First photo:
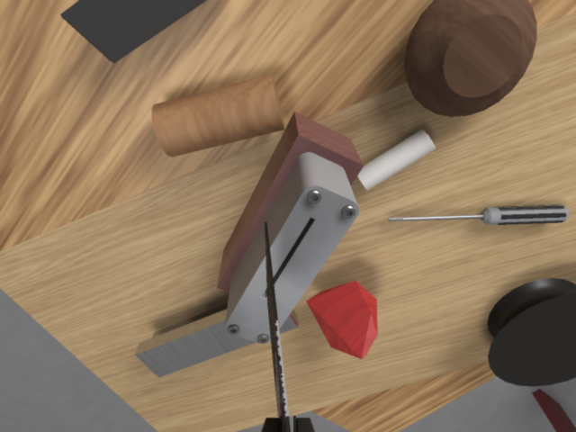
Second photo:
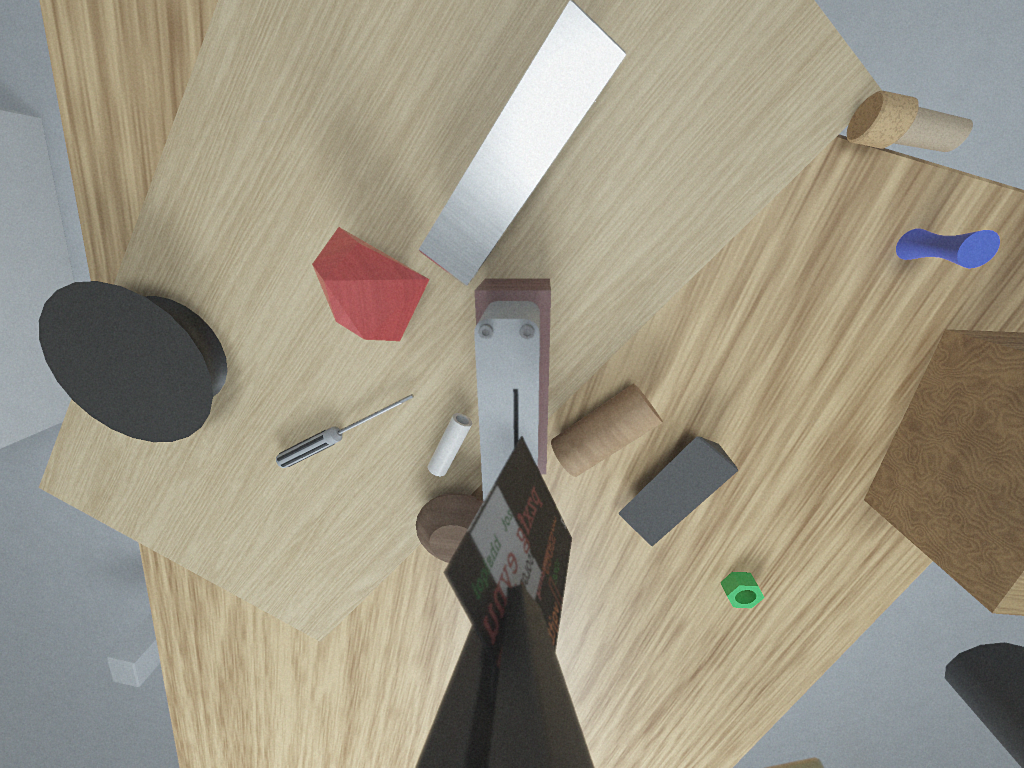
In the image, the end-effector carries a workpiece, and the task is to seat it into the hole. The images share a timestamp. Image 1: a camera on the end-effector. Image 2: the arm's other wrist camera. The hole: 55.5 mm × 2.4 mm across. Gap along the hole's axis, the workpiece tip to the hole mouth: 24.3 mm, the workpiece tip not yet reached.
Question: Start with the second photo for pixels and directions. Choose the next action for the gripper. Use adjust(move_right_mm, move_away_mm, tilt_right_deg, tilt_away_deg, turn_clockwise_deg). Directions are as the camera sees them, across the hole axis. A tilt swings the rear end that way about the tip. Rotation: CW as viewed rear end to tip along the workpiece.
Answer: adjust(-15.7, -9.9, 10, 8, 27)
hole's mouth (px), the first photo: [286, 261]
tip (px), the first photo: [267, 266]
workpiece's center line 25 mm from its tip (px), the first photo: [272, 317]
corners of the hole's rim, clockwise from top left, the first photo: [310, 217], [315, 219], [265, 298], [261, 297]
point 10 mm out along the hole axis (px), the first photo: [287, 273]
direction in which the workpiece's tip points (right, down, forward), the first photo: [-0.12, -0.68, 0.72]
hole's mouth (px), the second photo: [516, 439]
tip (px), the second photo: [547, 488]
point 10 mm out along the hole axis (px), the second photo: [514, 450]
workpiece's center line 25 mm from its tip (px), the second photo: [537, 520]
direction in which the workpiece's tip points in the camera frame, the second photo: [0.24, -0.25, 0.94]
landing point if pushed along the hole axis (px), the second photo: [546, 457]
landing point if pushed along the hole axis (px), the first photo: [267, 234]
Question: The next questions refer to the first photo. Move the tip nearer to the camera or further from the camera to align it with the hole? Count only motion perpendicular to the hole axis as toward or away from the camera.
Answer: further
